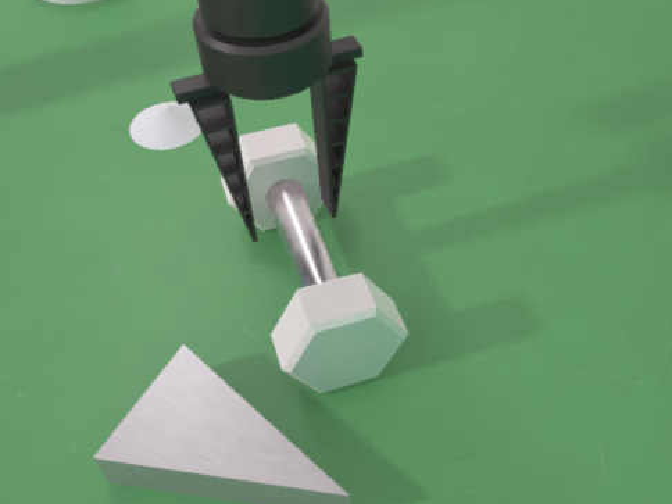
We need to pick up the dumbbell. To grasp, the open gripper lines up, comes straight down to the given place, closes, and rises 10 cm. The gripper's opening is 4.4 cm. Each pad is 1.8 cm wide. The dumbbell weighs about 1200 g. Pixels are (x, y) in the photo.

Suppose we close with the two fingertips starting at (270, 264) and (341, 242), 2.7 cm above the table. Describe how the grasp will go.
It's held firmly, and lifts cleanly.
